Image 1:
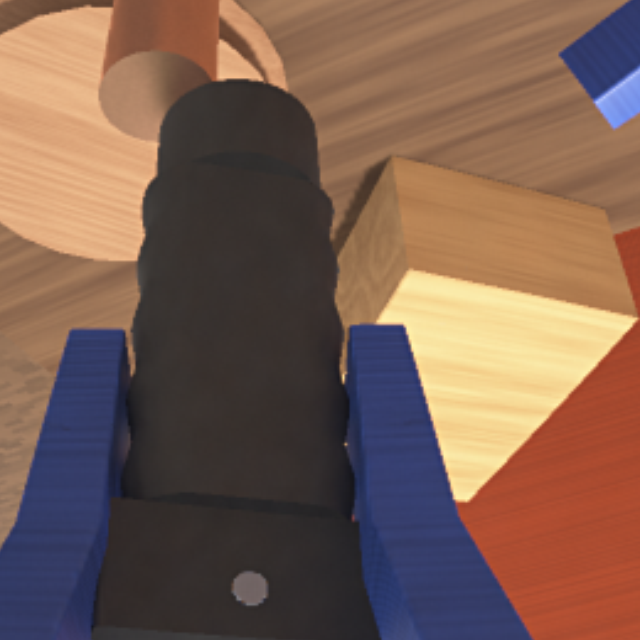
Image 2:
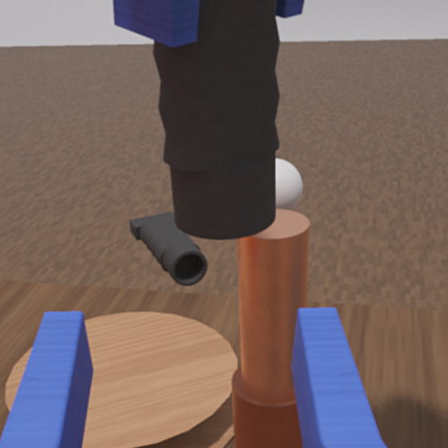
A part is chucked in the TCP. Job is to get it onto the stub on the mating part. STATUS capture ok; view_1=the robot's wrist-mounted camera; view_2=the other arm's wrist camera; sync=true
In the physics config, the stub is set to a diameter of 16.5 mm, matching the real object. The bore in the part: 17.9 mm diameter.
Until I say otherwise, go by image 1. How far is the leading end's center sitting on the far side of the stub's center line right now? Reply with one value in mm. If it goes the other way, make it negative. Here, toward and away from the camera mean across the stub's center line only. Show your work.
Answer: Image 1: leading end at [237, 139], stub at [157, 98]
Image 2: leading end at [225, 219], stub at [272, 223]
Let g be the gap along the axis, d the offset away from image 1's camera, and s the offset to the right in image 1
s ≈ 11.4 mm
In image 1 it looks 4.7 mm out along the axis: 0.63 g + 0.77 d - 0.05 s = 4.7
In image 2 it looks 1.1 mm out along the axis: 0.92 g + 0.27 d - 0.3 s = 1.1
Solving: g = 3.8 mm, d = 3.7 mm
So: +3.7
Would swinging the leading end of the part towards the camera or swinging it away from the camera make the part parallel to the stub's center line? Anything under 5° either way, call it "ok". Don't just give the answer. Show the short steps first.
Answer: Leading end at [237, 139]
50 mm back along its center line: [238, 450]
If it were straight, that would be at [238, 450]
The difference has a component of 0.0 px towards the camera
At about 4.77 px/mm, that's 0.0 / 4.77 = 0.0 mm
Its tail end leans asin(0.0 / 50) = 0° that way
So: ok
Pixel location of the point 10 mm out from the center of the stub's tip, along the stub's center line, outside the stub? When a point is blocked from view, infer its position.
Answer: [153, 145]
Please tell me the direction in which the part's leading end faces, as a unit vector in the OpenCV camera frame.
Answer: [-0.02, -0.82, 0.58]
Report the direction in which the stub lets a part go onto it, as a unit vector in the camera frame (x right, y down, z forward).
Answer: [-0.02, -0.82, 0.58]
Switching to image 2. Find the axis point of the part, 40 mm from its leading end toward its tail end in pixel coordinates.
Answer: [215, 15]
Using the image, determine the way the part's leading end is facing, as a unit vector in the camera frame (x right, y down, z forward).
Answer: [0.06, 0.83, 0.55]
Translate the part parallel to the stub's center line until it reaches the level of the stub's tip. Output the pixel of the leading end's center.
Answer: [225, 235]
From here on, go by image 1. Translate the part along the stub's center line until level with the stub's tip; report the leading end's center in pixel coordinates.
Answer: [237, 121]
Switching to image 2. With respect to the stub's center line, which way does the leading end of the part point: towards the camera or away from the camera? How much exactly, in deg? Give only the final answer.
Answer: 0°
